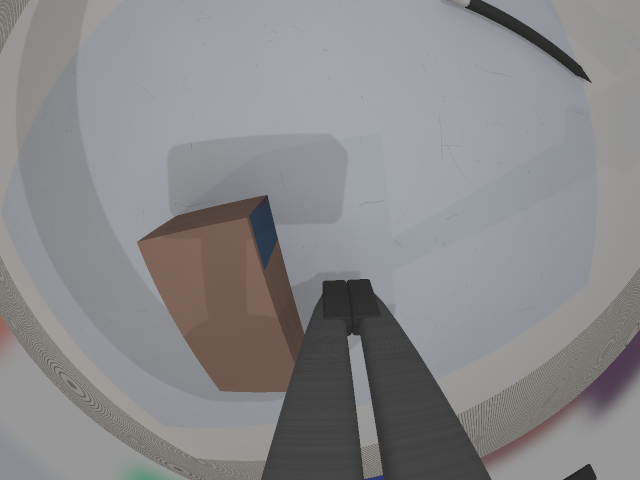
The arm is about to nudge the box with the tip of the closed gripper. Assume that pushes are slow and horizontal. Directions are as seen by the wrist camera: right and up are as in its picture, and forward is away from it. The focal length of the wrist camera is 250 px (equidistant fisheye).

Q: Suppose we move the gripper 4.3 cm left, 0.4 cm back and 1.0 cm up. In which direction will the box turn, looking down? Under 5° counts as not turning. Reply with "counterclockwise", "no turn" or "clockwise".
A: counterclockwise
